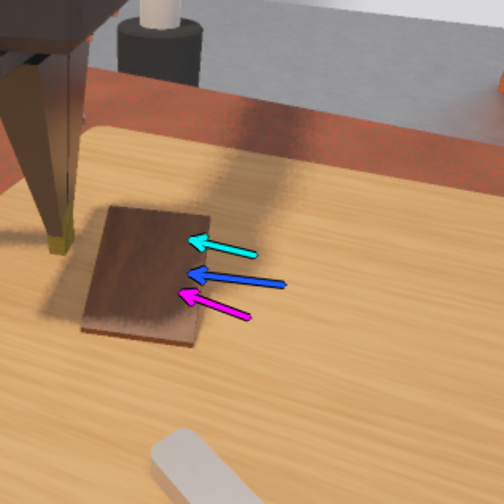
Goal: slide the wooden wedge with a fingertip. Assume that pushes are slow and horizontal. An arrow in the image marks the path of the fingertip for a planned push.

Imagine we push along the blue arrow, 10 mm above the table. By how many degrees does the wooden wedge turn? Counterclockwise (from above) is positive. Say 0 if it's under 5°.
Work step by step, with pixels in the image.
The push goes from (283, 284) to (191, 273).
In the image, it goes mostly left.
The center of mass is at (151, 270).
The push's line passes through the center of mass.
Pushing left, through the center of mass, slides it with almost no turn.
Answer: 0
